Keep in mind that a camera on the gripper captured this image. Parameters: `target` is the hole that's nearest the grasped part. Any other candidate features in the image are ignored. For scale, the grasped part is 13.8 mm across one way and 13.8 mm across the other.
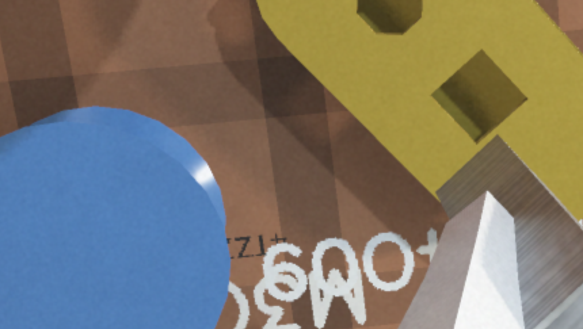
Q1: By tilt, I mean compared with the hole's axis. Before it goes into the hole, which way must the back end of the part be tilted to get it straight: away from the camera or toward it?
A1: The back end must be tilted 3° away from the camera.

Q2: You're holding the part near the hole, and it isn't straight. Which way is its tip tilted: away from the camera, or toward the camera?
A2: away

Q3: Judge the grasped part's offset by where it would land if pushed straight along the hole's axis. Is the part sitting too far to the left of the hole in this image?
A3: Yes

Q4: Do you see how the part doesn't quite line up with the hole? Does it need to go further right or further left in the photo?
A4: It needs to go further right.

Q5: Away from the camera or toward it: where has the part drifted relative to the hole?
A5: Toward it

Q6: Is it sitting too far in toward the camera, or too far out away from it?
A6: Too far in toward the camera

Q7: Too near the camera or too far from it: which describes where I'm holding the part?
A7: Too near the camera.

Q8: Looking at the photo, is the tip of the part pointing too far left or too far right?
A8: It's pointing too far left.

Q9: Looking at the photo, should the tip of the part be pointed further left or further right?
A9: It should be pointed further right.

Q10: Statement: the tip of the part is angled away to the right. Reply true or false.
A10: false
